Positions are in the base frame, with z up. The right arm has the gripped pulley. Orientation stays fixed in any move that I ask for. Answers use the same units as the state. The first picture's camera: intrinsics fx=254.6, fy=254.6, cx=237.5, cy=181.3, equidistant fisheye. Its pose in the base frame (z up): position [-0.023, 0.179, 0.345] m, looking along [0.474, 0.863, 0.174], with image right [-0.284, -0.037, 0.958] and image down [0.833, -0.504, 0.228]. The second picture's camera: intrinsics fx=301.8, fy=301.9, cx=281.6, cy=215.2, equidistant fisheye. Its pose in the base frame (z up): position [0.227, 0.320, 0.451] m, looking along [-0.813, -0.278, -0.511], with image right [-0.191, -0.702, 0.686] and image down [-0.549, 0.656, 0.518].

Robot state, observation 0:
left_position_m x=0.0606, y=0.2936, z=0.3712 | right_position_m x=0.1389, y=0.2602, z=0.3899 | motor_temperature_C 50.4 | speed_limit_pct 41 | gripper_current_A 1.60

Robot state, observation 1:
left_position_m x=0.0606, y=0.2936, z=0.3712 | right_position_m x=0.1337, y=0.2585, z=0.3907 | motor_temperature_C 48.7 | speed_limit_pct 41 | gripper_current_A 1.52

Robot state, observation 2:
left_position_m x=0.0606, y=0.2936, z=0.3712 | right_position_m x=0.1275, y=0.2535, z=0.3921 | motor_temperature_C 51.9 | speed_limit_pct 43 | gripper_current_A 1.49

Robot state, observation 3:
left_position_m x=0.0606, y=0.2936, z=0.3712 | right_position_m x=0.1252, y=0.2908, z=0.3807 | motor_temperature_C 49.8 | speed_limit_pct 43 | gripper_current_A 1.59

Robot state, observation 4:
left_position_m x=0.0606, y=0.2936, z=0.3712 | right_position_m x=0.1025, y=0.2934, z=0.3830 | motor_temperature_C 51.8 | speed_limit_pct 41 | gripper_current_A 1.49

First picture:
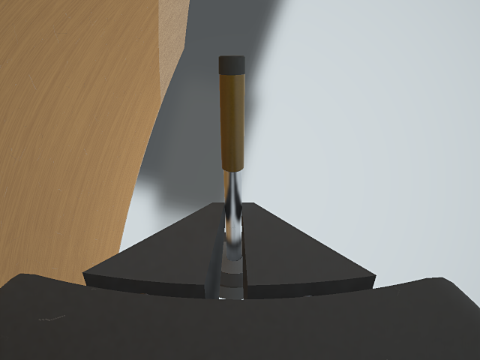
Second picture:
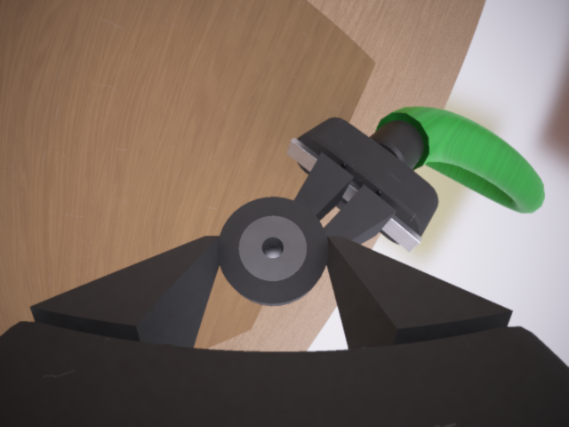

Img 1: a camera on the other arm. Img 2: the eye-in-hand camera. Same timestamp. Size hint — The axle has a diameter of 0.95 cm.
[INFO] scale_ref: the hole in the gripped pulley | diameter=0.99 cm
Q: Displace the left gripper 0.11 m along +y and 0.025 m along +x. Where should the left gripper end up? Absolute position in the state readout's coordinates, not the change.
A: x=0.0856, y=0.4036, z=0.3712
